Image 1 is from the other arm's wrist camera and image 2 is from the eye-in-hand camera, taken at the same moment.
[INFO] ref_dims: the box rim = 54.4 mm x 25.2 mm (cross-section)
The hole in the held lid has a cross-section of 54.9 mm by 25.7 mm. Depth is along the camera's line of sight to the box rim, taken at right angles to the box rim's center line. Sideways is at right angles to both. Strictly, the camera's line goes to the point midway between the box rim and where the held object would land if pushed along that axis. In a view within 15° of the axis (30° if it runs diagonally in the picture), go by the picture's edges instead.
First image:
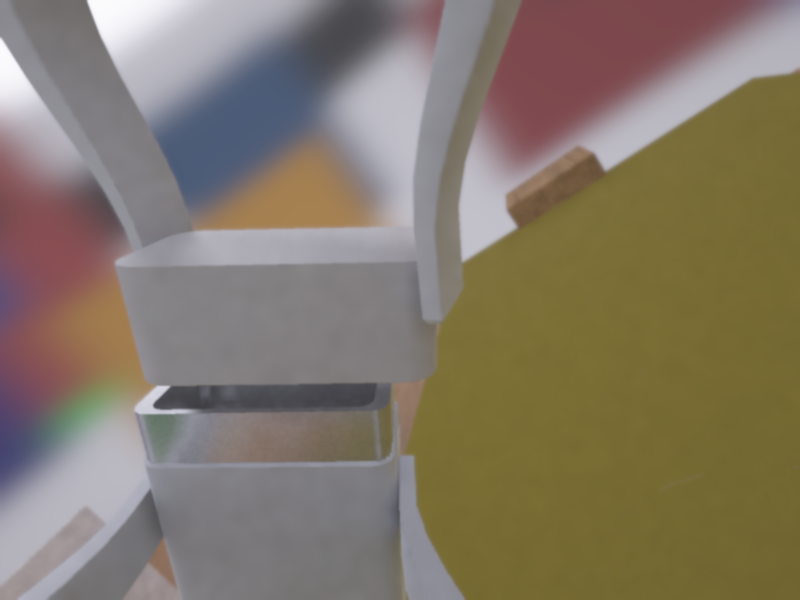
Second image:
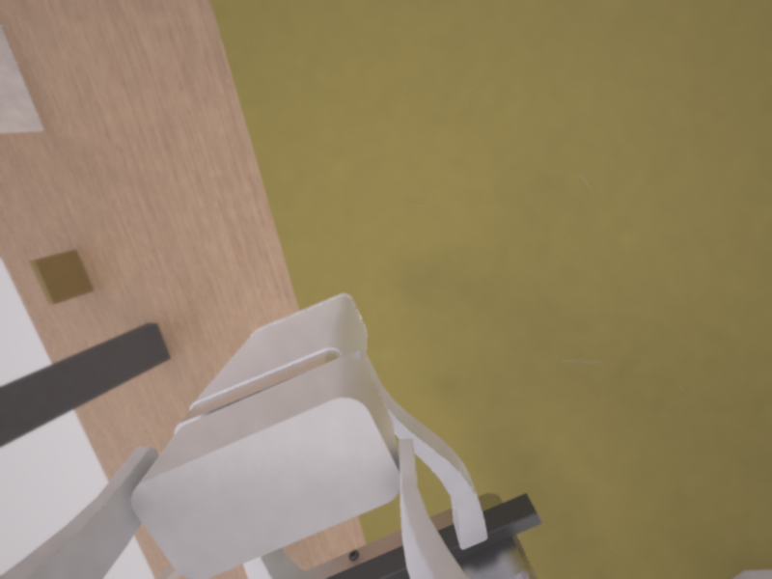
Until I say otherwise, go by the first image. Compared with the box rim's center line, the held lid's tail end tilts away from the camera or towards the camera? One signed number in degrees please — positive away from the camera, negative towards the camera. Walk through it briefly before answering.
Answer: Leading end at [301, 349]
20 mm back along its center line: [291, 263]
If it were straight, that would be at [291, 262]
The difference has a component of 0.8 px towards the camera
At about 1.12 px/mm, that's 0.8 / 1.12 = 0.7 mm
Its tail end leans asin(0.7 / 20) = 2° that way, so its leading end points away from the camera
=> -2
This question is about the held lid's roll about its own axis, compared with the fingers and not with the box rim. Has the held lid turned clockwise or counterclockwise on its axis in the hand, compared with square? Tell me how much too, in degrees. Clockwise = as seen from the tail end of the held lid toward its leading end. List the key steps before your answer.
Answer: Across its leading end, its midline runs from [170, 351] to [433, 347]
Square in the fingers, that would run from [200, 330] to [426, 372]
So it's rolled about 22° counterclockwise
=> counterclockwise, 22 degrees
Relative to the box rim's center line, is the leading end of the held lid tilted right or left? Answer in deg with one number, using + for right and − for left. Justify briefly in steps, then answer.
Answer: Leading end at [301, 349]
20 mm back along its center line: [291, 263]
If it were straight, that would be at [291, 262]
The difference has a component of 0.3 px right
At about 4.9 px/mm, that's 0.3 / 4.9 = 0.1 mm
Its tail end leans asin(0.1 / 20) = 0° that way
=> 0
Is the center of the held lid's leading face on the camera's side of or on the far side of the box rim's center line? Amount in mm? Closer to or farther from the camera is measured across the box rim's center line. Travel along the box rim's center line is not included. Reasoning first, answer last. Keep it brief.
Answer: The first image: leading end at [301, 349], box rim at [274, 381]
The second image: leading end at [285, 434], box rim at [269, 428]
Let g be the gap along the axis, d the offset away from the first image's camera, and s the offset to the right in the first image
s ≈ 6.8 mm
In the first image it looks 6.1 mm out along the axis: 0.89 g + 0.46 d - 0.02 s = 6.1
In the second image it looks 5.0 mm across the axis (right is positive): -0.91 d + 0.42 s = 5.0
Solving: g = 8.2 mm, d = -2.4 mm
=> camera's side, 2.4 mm
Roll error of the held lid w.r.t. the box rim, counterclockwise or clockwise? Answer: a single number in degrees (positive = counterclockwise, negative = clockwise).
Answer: 1
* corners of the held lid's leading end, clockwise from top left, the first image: [132, 387], [199, 323], [430, 320], [439, 383]
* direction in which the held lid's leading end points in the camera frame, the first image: [0.02, 0.93, 0.36]
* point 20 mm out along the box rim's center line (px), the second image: [251, 468]
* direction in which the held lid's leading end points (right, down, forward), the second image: [-0.06, -0.23, 0.97]
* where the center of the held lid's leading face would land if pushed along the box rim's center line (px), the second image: [290, 420]
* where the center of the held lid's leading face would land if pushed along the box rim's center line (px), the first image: [305, 381]
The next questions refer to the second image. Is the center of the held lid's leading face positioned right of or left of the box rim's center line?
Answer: right
